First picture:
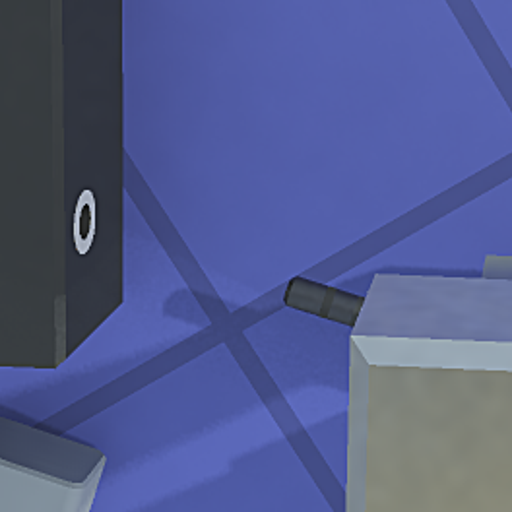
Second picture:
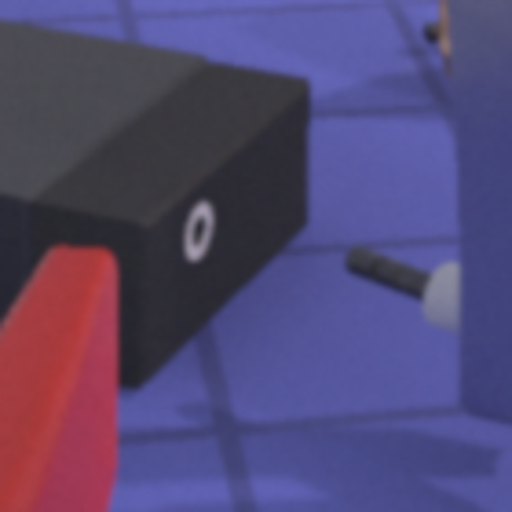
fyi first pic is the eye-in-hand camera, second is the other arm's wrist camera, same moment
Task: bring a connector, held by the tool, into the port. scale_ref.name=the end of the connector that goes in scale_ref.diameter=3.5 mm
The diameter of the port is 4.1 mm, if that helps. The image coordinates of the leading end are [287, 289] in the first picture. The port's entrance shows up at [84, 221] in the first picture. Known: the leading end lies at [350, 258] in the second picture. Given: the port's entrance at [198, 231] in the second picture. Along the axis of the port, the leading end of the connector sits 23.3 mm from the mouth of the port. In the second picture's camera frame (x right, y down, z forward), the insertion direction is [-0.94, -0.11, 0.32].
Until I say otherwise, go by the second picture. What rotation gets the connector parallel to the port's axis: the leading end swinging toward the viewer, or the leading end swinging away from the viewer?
toward
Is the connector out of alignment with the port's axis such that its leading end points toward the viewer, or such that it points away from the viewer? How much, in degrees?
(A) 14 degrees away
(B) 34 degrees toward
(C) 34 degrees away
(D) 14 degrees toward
A
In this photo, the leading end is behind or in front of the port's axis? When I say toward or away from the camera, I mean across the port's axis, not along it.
in front
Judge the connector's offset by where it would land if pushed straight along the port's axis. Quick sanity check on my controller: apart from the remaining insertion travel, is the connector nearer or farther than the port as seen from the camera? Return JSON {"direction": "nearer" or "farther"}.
{"direction": "nearer"}
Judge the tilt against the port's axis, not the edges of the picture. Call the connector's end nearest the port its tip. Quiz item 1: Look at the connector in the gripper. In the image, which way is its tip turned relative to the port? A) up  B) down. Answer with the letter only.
A
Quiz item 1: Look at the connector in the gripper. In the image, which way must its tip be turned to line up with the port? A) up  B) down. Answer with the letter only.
B
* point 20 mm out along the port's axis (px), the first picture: [263, 230]
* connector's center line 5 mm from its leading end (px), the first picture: [330, 303]
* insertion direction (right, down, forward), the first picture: [-1.00, -0.05, 0.00]
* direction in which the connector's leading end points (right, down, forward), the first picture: [-0.95, -0.31, -0.06]
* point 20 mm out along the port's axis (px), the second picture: [343, 260]
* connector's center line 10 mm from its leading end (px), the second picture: [415, 283]
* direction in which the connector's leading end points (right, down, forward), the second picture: [-0.81, -0.17, 0.56]
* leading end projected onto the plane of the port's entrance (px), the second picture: [178, 224]
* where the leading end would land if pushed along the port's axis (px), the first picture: [74, 279]
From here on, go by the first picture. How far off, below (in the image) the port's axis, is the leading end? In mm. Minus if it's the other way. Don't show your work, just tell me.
6.4
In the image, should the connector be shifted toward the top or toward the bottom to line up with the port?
Toward the top
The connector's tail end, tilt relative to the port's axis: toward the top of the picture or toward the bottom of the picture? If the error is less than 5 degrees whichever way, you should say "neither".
down
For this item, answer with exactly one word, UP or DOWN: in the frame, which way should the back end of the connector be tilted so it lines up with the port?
UP
